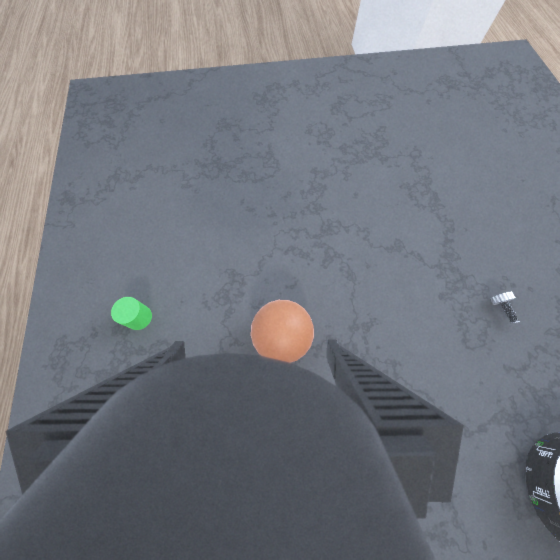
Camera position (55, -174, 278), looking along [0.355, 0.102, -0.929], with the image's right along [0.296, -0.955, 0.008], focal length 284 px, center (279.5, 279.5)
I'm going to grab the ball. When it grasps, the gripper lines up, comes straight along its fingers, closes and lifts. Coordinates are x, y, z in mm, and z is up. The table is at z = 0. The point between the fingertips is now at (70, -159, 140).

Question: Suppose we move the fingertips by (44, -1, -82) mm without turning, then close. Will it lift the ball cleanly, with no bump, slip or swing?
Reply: No.

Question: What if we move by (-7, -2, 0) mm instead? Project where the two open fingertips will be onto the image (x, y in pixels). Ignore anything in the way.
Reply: (183, 366) and (327, 364)

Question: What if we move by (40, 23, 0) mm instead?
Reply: (175, 264) and (301, 263)

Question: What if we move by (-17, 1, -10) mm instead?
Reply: (176, 386) and (313, 385)

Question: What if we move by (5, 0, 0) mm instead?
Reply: (189, 339) and (329, 338)

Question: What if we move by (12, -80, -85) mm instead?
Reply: (326, 383) and (417, 382)

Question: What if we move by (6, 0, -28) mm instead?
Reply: (204, 347) and (321, 345)

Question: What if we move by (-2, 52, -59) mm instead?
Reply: (139, 341) and (237, 340)
